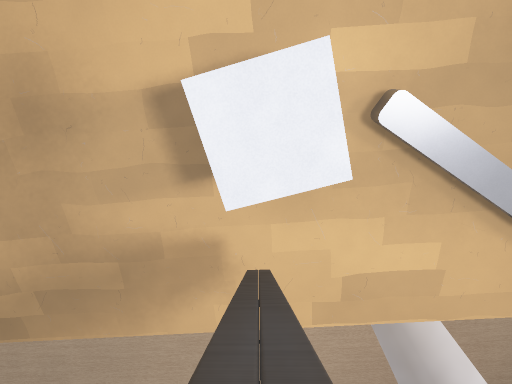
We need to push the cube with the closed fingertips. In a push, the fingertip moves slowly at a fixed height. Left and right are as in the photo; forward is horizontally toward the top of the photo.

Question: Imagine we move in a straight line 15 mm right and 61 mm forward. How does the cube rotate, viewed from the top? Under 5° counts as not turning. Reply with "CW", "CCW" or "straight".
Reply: CCW

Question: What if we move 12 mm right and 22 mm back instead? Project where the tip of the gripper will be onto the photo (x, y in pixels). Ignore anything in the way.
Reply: [281, 317]

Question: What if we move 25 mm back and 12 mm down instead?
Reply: [258, 305]

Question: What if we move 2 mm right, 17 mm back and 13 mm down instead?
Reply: [261, 292]

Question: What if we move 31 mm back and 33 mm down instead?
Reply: [258, 289]

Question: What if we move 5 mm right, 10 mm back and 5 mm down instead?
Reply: [267, 293]

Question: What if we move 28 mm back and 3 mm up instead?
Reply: [258, 331]

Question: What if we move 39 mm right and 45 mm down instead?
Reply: [318, 237]
